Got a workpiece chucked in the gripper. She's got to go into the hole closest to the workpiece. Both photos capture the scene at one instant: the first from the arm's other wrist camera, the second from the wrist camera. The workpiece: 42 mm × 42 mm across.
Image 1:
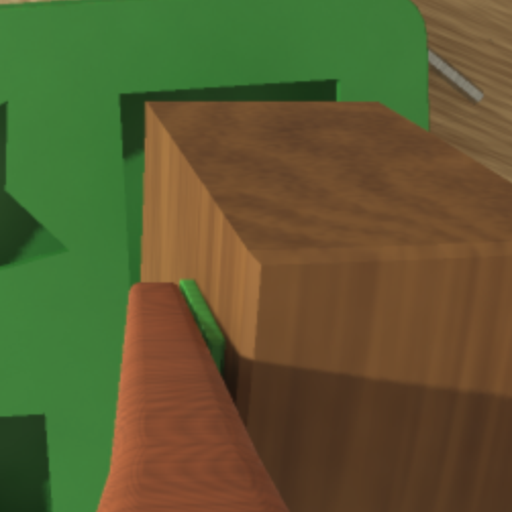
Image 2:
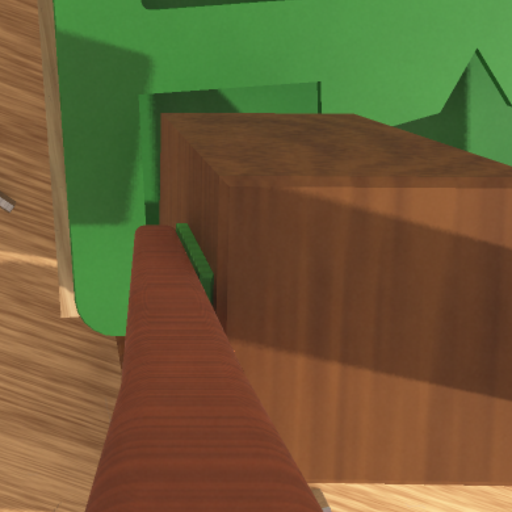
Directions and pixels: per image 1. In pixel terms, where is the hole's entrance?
(236, 196)
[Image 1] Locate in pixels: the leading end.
(257, 214)
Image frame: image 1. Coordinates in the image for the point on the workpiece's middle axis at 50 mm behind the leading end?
(341, 324)
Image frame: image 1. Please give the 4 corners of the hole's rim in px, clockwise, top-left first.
(119, 93), (340, 78), (342, 291), (131, 310)
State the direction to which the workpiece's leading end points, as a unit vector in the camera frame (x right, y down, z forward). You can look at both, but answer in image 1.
[-0.03, -0.23, 0.97]
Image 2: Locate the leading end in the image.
(253, 205)
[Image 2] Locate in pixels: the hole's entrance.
(232, 176)
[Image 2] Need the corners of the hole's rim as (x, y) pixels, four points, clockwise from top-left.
(138, 94), (320, 81), (324, 255), (148, 268)
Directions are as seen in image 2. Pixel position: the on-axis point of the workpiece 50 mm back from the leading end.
(317, 272)
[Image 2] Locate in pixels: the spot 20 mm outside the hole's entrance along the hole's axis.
(251, 198)
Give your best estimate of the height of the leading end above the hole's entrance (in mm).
20.7 mm
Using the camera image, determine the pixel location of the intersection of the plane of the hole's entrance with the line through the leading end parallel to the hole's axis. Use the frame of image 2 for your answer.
(233, 182)
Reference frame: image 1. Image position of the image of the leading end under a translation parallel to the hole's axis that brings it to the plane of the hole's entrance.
(235, 189)
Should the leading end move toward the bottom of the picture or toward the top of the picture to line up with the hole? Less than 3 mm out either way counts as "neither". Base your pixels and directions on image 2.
neither
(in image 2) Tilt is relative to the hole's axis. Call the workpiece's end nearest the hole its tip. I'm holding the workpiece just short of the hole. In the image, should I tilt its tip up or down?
Up
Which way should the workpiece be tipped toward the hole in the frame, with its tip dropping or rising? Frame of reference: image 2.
rising
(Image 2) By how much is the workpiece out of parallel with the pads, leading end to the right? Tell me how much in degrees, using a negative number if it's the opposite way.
2
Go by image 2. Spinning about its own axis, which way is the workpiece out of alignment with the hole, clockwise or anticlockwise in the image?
It's out clockwise.
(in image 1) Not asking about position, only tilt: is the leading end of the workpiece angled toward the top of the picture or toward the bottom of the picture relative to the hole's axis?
Up
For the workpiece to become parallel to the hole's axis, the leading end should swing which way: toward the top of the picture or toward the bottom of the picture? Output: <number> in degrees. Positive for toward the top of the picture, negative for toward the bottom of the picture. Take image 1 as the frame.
-4
